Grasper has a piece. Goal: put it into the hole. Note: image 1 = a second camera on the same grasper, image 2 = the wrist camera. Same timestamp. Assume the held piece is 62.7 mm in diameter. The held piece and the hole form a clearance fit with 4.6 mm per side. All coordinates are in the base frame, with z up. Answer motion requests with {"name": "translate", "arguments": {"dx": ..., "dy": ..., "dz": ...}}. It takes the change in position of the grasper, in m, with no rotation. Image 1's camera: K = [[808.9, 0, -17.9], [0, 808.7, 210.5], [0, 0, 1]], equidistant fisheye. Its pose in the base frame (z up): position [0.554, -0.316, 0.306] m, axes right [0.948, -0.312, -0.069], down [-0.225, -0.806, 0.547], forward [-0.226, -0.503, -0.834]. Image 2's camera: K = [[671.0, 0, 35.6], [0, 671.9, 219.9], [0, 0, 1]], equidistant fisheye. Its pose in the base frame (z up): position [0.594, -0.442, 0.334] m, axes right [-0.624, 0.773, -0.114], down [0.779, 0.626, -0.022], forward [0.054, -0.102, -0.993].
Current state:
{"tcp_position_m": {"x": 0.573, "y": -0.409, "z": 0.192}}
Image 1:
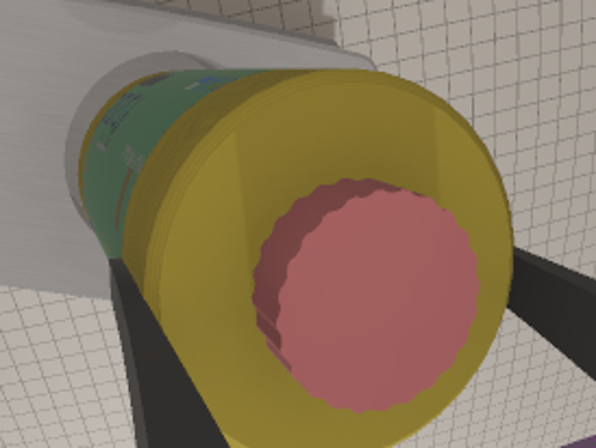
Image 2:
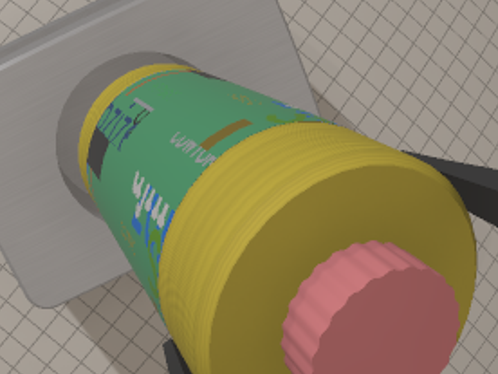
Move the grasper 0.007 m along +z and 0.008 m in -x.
{"name": "translate", "arguments": {"dx": -0.008, "dy": 0.000, "dz": 0.007}}
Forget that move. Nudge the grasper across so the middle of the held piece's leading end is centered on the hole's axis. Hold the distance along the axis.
{"name": "translate", "arguments": {"dx": 0.002, "dy": 0.000, "dz": 0.000}}
